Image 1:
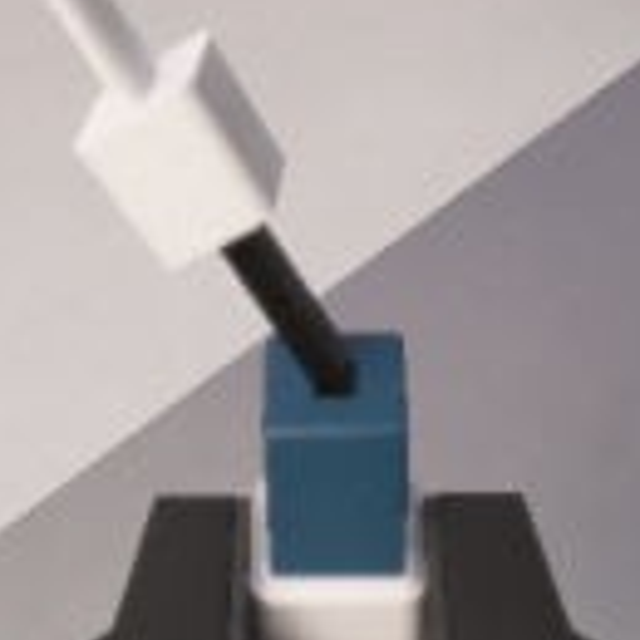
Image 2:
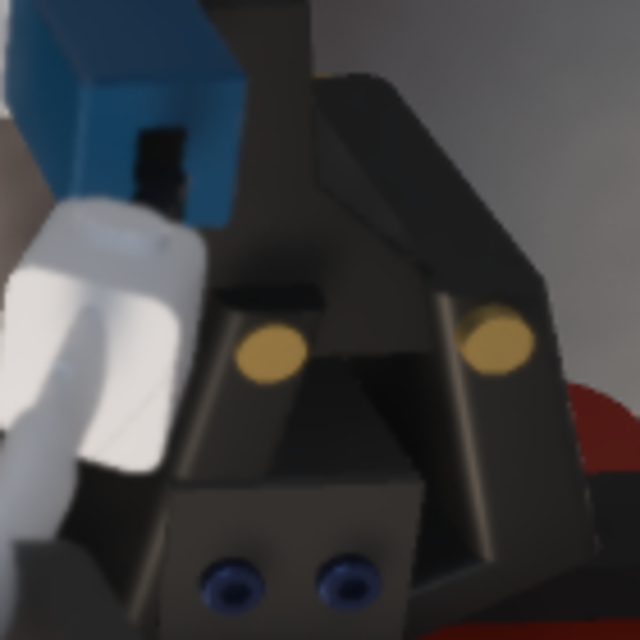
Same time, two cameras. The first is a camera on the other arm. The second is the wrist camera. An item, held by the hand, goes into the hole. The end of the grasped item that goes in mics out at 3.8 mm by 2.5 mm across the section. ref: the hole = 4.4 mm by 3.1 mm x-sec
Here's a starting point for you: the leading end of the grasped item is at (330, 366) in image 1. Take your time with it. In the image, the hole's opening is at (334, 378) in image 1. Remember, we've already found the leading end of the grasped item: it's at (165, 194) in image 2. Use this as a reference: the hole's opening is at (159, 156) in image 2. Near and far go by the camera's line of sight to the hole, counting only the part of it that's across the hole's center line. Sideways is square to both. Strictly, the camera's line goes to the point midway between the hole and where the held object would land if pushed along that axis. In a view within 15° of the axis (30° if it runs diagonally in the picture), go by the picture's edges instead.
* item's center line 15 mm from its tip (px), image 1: (213, 193)
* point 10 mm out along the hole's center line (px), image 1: (332, 260)
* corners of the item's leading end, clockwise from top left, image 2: (147, 161), (190, 172), (182, 228), (139, 217)
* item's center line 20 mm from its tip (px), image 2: (96, 342)
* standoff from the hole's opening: 2.1 mm
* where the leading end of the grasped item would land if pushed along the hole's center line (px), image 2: (153, 174)
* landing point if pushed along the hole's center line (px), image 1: (330, 390)
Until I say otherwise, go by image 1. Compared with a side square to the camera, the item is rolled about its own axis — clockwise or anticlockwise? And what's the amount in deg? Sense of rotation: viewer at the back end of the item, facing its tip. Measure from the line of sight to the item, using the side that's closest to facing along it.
Unclear from this view: probably between 41.0° clockwise and 7.0° clockwise. A closer look or another angle would help.
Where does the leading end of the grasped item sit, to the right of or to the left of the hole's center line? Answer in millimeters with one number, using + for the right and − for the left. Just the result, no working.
-0.3
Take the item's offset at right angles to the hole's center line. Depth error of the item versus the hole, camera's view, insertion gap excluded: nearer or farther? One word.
nearer
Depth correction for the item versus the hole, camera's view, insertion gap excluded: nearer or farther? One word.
farther
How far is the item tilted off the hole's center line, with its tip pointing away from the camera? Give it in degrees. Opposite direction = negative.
-9.6
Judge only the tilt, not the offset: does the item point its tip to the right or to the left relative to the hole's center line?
right
